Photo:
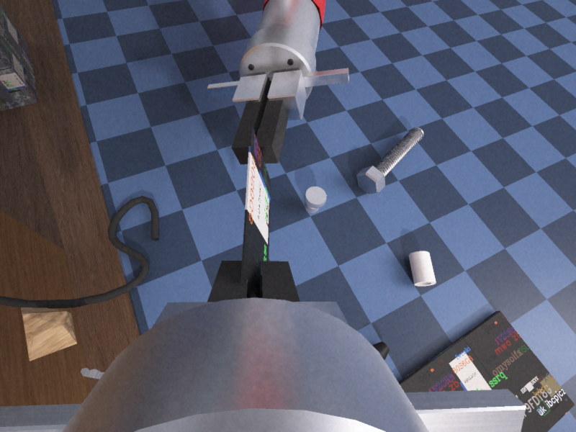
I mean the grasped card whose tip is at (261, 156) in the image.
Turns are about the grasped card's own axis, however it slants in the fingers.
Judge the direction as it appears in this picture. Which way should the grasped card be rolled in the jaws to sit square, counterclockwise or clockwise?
Clockwise
